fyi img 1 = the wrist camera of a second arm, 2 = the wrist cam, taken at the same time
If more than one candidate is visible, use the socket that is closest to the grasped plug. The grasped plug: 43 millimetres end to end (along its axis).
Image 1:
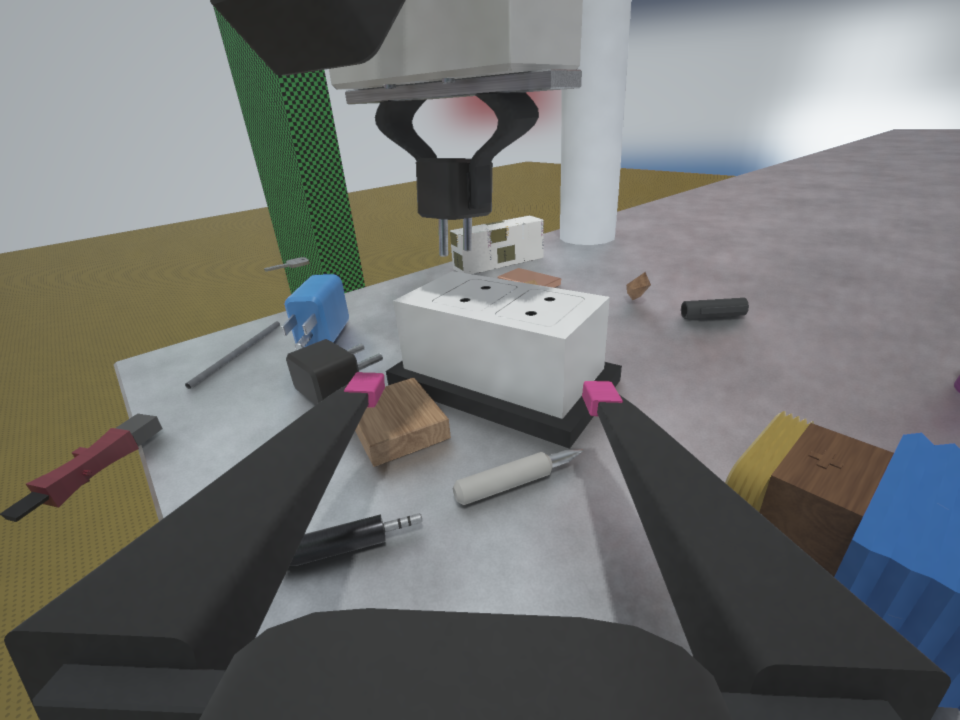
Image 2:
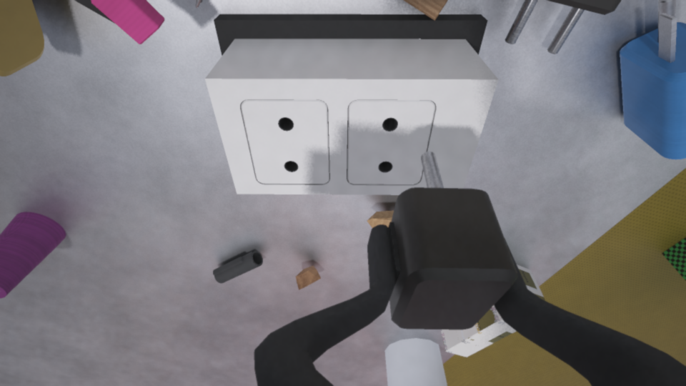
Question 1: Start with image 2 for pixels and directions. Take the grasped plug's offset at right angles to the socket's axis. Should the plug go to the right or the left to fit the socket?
It should go to the left.
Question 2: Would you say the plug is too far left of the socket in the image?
No
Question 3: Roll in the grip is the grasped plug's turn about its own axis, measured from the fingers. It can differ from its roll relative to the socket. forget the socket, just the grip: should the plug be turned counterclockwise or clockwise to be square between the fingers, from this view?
clockwise
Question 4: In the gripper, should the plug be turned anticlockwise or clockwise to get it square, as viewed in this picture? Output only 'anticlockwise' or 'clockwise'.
clockwise
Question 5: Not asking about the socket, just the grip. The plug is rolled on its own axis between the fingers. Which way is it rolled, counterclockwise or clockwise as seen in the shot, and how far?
Counterclockwise, 4.3°
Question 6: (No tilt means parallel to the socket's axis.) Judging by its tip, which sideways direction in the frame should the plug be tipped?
Left
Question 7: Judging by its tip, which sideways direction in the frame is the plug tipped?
Right
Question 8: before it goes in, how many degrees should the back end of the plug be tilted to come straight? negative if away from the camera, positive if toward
+7.4°
